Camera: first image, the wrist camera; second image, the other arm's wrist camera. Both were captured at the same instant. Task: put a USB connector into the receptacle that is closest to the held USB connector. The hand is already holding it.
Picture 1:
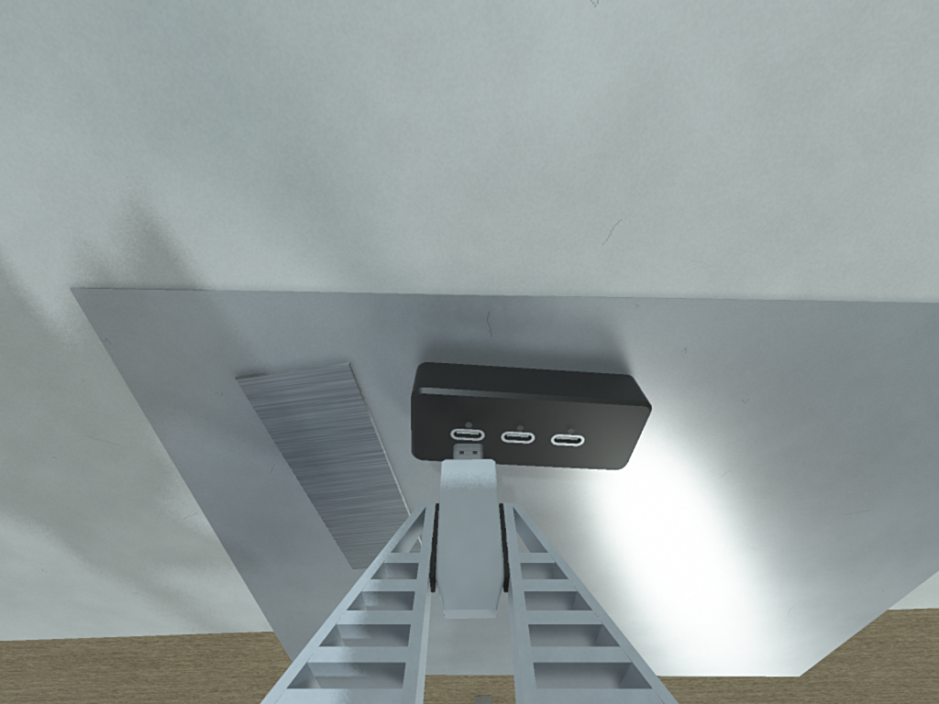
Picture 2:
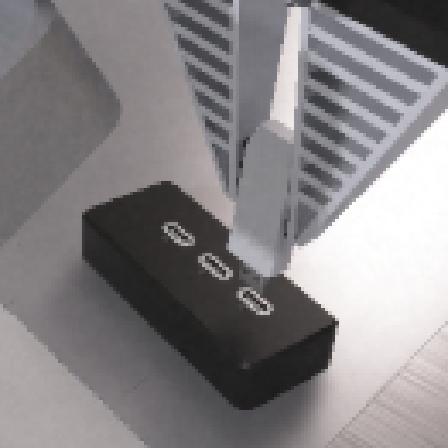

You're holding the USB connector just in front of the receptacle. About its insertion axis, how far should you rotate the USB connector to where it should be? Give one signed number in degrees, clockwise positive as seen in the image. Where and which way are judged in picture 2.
+4°
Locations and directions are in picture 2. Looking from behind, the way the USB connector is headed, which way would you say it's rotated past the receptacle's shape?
Counterclockwise.
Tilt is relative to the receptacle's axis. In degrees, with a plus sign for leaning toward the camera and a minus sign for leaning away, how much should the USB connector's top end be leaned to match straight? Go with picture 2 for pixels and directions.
+5°
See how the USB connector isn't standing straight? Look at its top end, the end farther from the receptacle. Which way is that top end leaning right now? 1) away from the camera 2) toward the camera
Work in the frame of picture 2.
1
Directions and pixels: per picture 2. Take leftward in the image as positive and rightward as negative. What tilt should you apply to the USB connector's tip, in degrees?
-3°
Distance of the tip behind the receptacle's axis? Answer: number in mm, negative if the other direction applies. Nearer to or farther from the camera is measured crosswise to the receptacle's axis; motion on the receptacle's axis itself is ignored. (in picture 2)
-1.0
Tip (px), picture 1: (468, 445)
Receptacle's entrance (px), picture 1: (467, 434)
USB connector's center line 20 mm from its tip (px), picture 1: (469, 512)
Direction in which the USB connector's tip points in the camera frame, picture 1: [-0.01, -0.61, 0.79]
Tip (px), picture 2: (252, 284)
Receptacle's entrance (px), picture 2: (255, 301)
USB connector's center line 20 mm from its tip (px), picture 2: (266, 213)
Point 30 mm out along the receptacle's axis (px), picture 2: (268, 199)
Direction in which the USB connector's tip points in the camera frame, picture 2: [-0.17, 0.85, 0.51]
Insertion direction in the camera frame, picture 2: [-0.11, 0.81, 0.57]
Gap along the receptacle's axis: 5.9 mm
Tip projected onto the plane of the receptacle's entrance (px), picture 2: (250, 303)
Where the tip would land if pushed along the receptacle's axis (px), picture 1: (468, 431)
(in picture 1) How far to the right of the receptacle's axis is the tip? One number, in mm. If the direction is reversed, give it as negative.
+0.2
